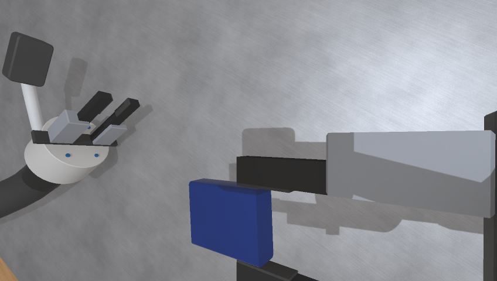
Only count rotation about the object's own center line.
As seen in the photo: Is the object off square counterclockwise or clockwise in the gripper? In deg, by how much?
counterclockwise, 2°
